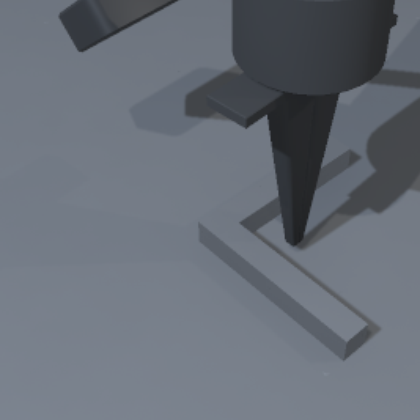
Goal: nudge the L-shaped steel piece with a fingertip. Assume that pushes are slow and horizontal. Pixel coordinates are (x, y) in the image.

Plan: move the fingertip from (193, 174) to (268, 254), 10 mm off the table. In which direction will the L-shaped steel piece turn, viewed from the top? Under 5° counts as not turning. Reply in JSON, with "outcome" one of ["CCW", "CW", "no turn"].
{"outcome": "CCW"}
